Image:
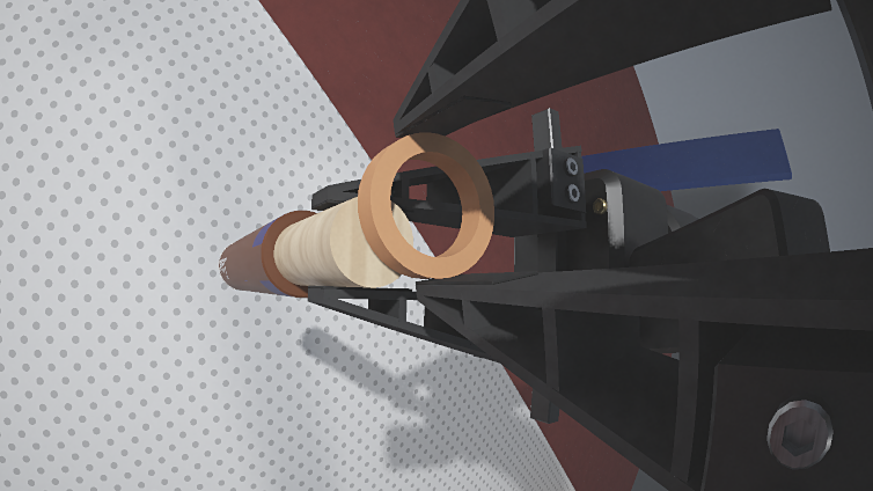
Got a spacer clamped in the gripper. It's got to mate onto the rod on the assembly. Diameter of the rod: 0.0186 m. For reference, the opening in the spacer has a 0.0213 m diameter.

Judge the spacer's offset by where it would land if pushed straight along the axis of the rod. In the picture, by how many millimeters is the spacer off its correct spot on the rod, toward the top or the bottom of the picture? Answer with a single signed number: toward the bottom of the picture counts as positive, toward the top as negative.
-4 mm
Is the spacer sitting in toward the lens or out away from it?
out
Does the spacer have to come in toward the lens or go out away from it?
in
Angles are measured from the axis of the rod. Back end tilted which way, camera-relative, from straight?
Toward the camera.
